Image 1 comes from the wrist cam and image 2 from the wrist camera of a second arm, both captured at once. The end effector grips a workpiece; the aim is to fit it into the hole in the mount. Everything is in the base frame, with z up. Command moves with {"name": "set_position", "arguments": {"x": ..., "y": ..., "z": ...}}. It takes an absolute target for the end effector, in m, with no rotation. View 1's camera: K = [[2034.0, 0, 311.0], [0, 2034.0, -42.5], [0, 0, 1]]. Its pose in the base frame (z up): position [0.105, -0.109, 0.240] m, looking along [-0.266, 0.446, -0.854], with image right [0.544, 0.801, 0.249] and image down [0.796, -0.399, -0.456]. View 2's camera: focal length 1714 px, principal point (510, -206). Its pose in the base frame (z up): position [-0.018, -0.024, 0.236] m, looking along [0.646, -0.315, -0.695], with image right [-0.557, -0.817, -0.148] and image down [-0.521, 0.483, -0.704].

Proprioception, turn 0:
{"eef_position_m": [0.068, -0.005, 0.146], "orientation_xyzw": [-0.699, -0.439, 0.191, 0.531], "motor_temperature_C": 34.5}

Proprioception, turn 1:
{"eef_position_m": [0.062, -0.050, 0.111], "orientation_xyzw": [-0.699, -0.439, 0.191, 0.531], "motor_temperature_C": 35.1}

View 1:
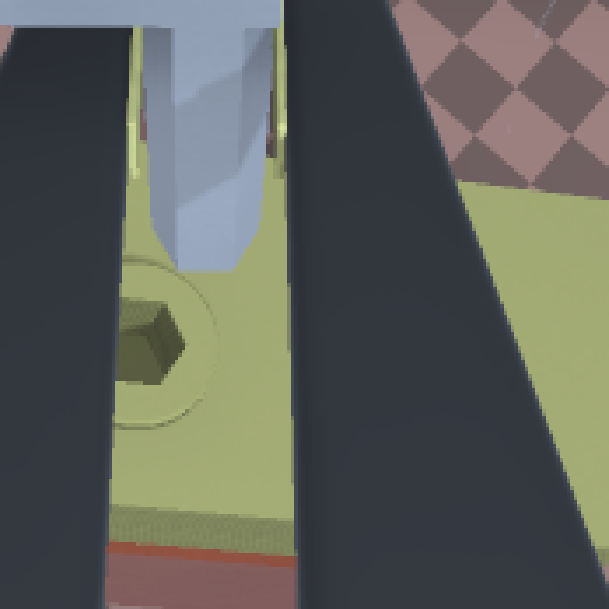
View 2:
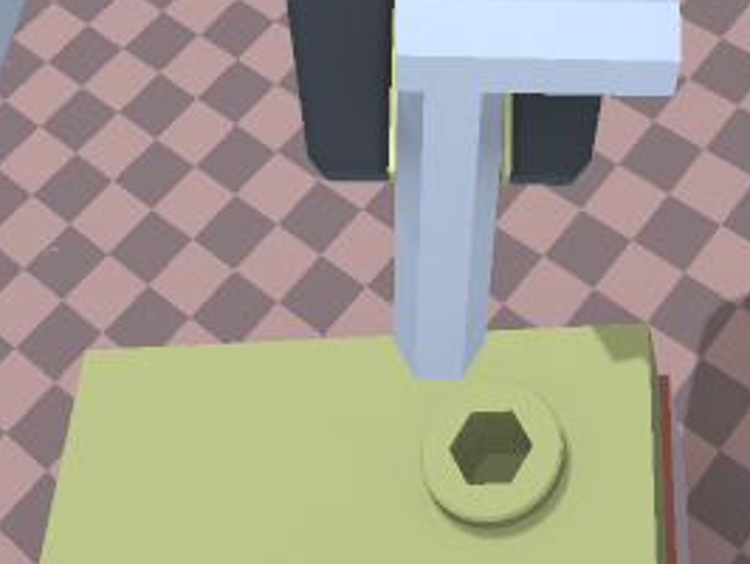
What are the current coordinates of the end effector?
[0.062, -0.050, 0.111]

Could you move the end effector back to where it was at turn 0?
{"name": "set_position", "arguments": {"x": 0.068, "y": -0.005, "z": 0.146}}
